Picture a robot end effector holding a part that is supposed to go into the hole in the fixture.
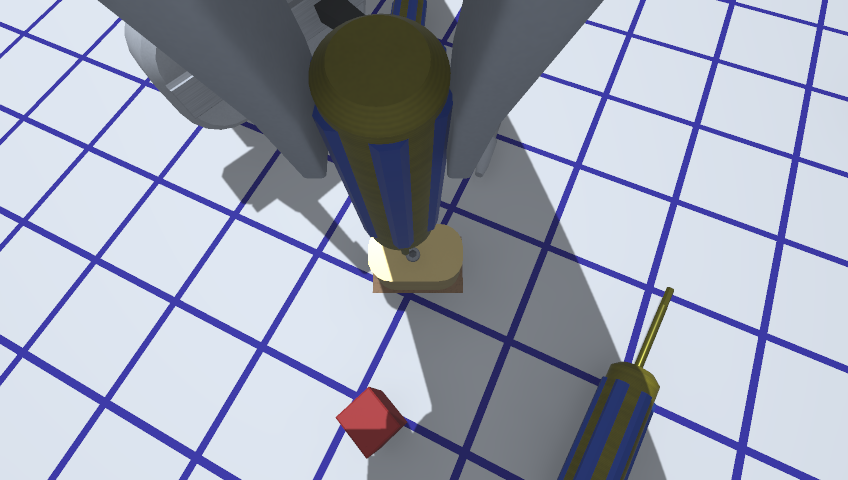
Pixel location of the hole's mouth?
(412, 253)
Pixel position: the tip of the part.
(405, 251)
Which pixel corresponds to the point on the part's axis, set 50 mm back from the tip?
(400, 214)
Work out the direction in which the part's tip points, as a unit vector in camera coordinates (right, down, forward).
[0.00, 0.24, 0.97]
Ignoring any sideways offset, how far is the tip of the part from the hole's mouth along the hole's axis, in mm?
Unclear from nearly end-on: roughly 11 to 31 mm. A side view would settle it.
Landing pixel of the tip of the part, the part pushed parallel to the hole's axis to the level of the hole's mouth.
(407, 258)
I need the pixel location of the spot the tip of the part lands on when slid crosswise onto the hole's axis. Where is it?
(410, 246)
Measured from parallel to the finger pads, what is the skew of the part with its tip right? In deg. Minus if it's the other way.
0
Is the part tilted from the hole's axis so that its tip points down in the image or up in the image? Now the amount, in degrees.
0°
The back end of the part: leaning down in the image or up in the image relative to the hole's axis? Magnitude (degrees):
0°
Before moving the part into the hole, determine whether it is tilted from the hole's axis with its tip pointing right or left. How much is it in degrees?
Left, 2°
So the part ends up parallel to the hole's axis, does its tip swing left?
No
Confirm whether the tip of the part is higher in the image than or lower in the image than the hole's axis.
Lower
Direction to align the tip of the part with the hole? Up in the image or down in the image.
Up
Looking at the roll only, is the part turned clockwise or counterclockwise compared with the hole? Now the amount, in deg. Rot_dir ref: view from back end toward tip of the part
Can't tell exactly from this view: somewhere between 12° clockwise and 18° counterclockwise. I'd look again from closer, or from another side.
